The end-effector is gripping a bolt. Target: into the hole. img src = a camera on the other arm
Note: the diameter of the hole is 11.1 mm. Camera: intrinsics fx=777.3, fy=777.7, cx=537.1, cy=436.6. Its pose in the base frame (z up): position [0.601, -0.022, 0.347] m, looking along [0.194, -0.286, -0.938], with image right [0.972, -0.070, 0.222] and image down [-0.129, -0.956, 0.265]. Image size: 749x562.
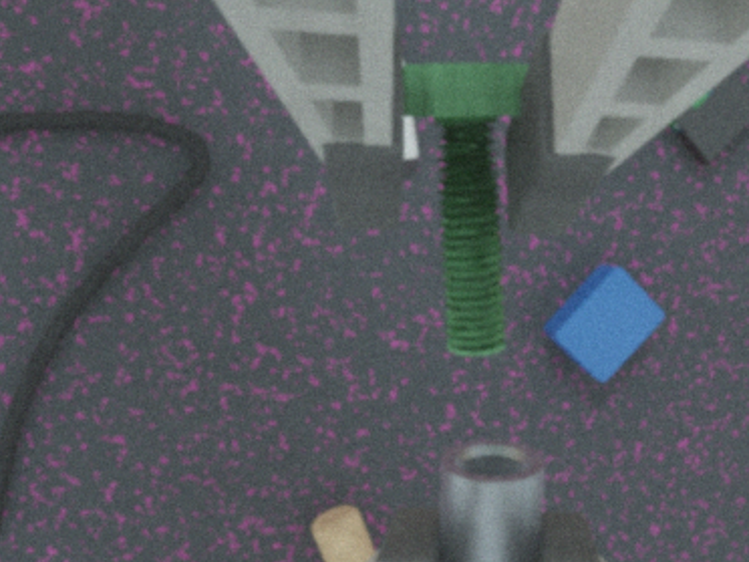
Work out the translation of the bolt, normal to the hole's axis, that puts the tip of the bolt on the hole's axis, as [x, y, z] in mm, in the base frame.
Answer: [3.8, -0.2, -1.7]

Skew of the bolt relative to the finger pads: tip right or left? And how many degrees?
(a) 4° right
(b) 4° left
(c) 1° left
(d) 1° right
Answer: a

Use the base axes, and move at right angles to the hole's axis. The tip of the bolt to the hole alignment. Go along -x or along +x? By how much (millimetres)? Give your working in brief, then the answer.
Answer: Move right ≈ 3.5 mm, along [0.98, -0.12, 0.17]
Move to the far side ≈ 2.4 mm, along [0.18, 0.10, -0.98]
x: 3.5 × 0.98 + 2.4 × 0.18 = 3.9 mm
Final answer: +x, 3.9 mm

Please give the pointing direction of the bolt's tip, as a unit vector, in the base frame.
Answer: [-0.03, -0.99, -0.11]

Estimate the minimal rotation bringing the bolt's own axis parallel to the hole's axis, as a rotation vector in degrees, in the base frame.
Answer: [1, 0, -4]

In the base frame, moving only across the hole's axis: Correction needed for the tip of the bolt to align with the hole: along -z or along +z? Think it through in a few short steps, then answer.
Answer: Move right ≈ 3.5 mm, along [0.98, -0.12, 0.17]
Move to the far side ≈ 2.4 mm, along [0.18, 0.10, -0.98]
z: 3.5 × 0.17 + 2.4 × -0.98 = -1.8 mm
Final answer: -z

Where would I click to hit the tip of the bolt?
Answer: [476, 348]

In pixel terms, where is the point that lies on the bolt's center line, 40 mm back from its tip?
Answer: [464, 87]

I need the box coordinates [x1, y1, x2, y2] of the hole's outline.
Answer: [462, 447, 523, 472]

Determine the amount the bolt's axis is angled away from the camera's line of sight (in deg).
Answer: 74°

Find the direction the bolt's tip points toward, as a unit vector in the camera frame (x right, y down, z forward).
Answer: [0.02, 0.92, 0.38]

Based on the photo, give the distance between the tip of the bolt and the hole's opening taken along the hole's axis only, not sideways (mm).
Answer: 21.5 mm

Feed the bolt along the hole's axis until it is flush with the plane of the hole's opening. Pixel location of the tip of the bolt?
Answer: [473, 464]

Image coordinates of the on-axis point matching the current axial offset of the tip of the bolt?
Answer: [497, 345]

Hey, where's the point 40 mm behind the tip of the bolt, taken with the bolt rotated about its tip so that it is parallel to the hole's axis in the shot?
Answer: [482, 87]
